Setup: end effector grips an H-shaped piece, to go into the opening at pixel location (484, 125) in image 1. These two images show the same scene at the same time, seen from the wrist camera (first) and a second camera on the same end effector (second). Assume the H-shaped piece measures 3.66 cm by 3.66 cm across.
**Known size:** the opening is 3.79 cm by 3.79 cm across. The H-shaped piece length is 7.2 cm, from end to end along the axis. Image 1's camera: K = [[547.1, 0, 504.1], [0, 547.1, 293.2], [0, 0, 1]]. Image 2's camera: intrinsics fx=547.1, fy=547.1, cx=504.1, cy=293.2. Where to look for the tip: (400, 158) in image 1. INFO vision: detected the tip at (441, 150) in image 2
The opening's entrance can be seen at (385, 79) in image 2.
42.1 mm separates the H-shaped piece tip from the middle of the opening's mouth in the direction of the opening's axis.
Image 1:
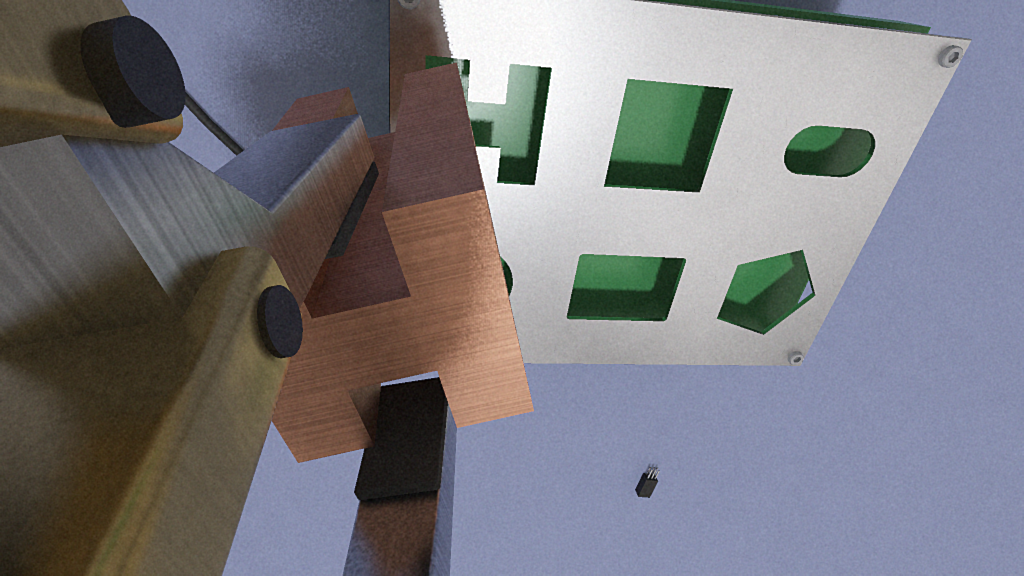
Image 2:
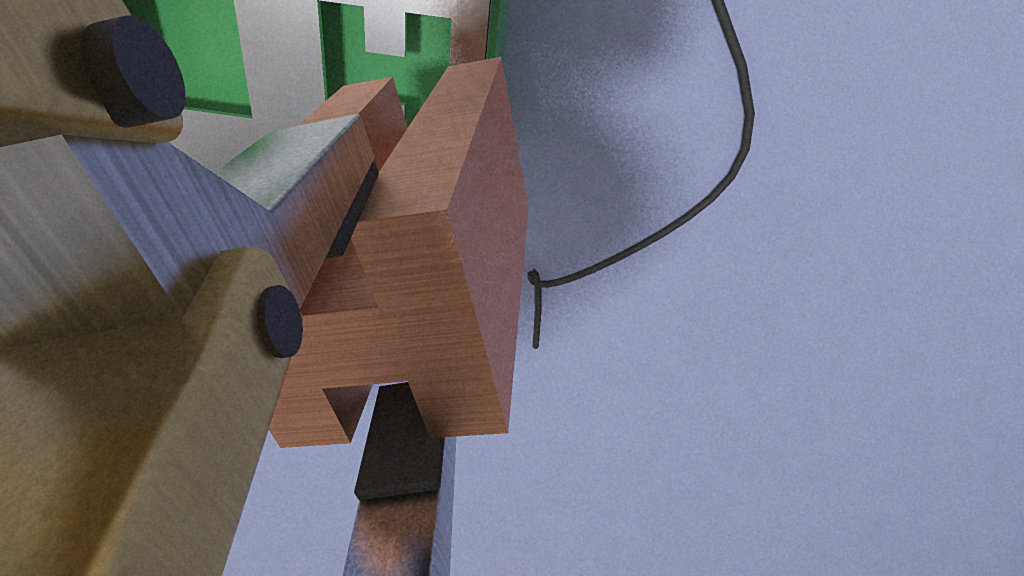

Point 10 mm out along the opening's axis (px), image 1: (487, 135)
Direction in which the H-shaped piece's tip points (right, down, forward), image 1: [-0.11, -0.55, 0.83]
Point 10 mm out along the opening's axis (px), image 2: (376, 88)
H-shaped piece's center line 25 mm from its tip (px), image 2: (419, 196)
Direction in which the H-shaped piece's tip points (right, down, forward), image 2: [0.08, -0.58, 0.81]
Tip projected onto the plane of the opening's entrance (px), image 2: (464, 99)
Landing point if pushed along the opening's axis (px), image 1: (406, 110)
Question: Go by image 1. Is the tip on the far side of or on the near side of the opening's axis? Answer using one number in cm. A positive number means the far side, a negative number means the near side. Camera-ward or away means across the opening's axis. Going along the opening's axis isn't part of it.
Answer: -0.61
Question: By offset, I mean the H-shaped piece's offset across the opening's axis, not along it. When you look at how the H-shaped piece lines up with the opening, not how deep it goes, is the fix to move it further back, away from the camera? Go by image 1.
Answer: Yes
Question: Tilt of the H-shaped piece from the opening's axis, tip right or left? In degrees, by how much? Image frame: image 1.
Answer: 0°
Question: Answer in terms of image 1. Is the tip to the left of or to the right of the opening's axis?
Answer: Left
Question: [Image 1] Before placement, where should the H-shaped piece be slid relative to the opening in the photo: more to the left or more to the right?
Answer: It should be slid more to the right.
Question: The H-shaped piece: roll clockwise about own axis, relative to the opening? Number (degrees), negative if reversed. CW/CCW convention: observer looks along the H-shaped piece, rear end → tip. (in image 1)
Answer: -17
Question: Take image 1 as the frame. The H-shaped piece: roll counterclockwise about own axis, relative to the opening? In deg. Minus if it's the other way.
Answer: +17
